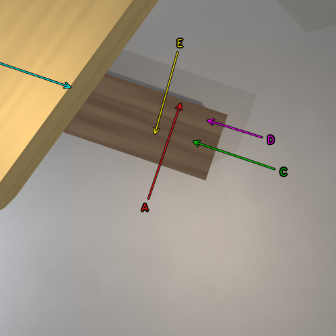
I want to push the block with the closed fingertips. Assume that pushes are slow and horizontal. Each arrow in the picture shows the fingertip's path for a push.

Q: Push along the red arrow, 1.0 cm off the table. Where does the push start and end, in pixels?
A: From (148, 198) to (180, 103)

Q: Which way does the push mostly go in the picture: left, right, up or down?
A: up

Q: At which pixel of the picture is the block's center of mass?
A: (128, 119)

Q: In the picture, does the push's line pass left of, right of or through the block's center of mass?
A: Right of it

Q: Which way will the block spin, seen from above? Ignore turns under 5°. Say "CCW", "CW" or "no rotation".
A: CCW
